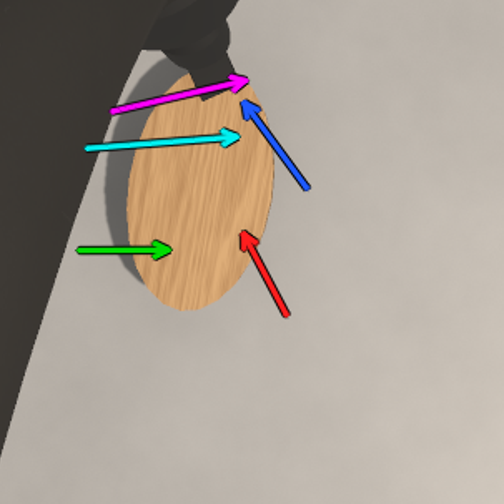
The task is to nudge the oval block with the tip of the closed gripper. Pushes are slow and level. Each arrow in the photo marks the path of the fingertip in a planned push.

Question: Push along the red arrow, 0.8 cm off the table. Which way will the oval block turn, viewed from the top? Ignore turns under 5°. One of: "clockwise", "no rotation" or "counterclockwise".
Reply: no rotation
